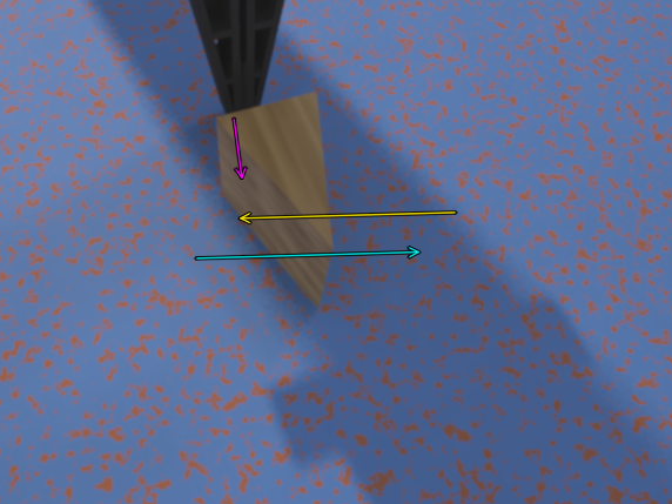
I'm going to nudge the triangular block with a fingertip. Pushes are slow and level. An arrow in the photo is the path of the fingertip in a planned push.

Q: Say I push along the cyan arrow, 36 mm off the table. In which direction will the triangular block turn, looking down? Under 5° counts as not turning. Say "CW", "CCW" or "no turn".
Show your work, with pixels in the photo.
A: The push goes from (196, 258) to (418, 252).
In the photo, it goes mostly right.
The center of mass is at (283, 188). Projected to the push's height, it's at (285, 163).
The push's line passes below the center of mass.
Pushing right, below the center of mass, turns it counterclockwise.
Answer: CCW
